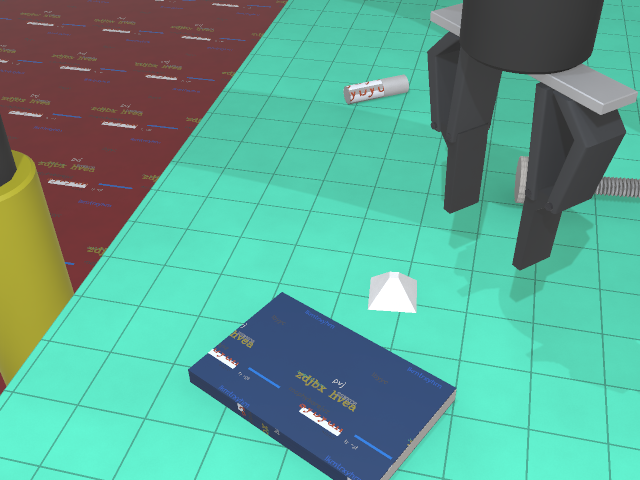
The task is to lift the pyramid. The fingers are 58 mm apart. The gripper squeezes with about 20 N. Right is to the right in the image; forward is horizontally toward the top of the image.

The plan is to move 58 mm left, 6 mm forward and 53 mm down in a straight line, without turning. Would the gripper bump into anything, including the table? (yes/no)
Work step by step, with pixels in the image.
Path of the gripper's tip: (494, 231) to (395, 289)
Height above the table: 81 mm to 28 mm
Nothing is in the way.
Answer: no
